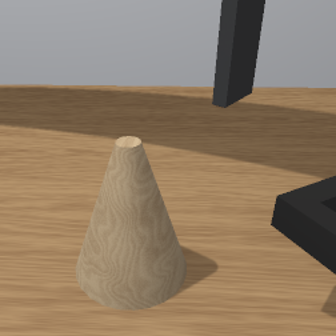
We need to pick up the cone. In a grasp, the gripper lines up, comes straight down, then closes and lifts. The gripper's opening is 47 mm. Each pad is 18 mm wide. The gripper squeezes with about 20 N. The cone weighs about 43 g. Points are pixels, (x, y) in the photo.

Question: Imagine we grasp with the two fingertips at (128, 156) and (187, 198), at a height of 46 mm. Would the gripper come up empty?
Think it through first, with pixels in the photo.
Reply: Way in: clear.
The fingers overlap it by 17 mm from their tips.
They meet a corner or a slope.
That's too steep for friction to hold.
Answer: Yes
